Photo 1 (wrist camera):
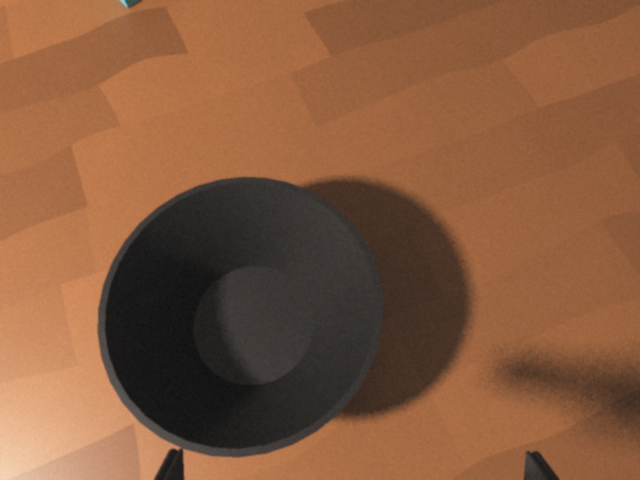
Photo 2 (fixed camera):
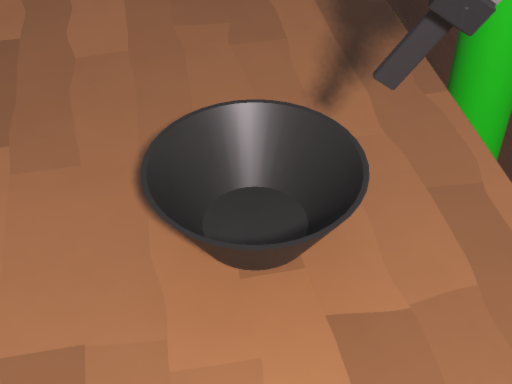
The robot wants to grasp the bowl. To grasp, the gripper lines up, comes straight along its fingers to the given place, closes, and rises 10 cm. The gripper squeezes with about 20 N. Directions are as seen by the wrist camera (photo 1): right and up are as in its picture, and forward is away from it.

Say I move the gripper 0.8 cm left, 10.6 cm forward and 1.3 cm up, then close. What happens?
It swings in the fingers, since they grip too far from its center of mass.
